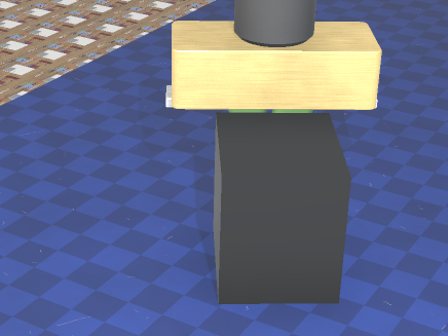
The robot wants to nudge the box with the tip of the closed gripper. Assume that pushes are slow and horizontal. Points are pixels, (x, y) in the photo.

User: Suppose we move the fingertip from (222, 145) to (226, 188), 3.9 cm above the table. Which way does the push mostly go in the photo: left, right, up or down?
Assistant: down

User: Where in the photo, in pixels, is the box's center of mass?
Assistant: (275, 205)

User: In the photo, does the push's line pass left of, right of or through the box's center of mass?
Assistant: Left of it

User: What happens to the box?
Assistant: It slides, and turns counterclockwise by about 5° (seen from above).
